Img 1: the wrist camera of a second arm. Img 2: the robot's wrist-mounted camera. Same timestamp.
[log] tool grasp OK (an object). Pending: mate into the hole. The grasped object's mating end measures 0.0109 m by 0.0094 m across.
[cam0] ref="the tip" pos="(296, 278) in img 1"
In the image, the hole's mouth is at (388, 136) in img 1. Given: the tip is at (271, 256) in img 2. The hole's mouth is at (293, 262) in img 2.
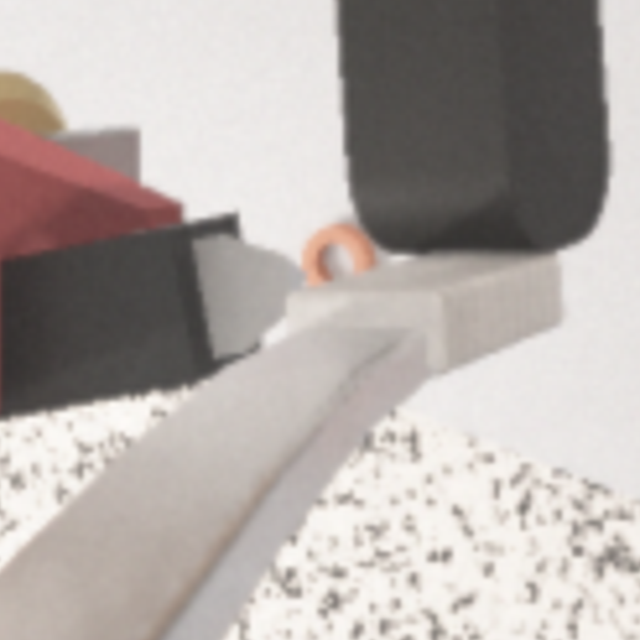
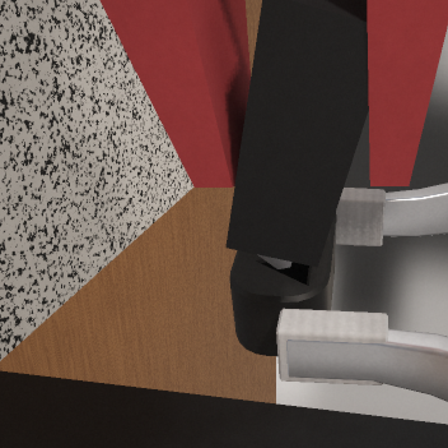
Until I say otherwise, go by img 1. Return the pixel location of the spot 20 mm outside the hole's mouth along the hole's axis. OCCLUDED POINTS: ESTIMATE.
(204, 144)
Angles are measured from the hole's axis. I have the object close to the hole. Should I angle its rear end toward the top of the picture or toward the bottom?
Top
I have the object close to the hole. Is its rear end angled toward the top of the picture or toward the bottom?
Bottom
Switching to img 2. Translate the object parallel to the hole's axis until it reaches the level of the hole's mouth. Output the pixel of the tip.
(274, 307)
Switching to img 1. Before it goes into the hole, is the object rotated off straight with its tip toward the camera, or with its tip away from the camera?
It's rotated with its tip away from the camera.
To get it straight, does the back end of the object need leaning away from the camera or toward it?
Away from the camera
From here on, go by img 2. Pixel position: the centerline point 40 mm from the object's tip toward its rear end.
(321, 45)
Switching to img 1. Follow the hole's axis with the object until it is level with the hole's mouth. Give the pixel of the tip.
(408, 277)
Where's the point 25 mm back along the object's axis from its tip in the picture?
(51, 326)
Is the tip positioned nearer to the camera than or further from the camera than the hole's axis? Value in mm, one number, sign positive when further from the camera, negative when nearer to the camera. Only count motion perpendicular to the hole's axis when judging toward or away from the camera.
3.2
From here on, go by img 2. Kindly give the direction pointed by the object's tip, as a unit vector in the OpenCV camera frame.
[-0.27, 0.70, 0.67]
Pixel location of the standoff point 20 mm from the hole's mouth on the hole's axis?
(290, 178)
